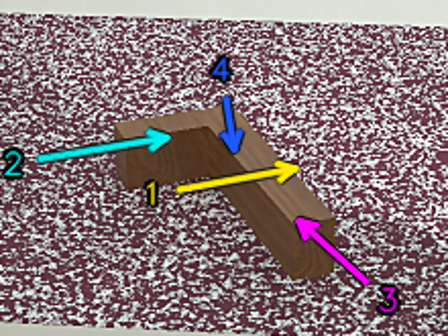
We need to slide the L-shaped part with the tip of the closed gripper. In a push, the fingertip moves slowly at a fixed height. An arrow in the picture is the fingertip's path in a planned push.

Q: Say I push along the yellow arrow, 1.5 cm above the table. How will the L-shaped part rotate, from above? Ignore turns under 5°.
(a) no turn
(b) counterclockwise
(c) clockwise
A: b
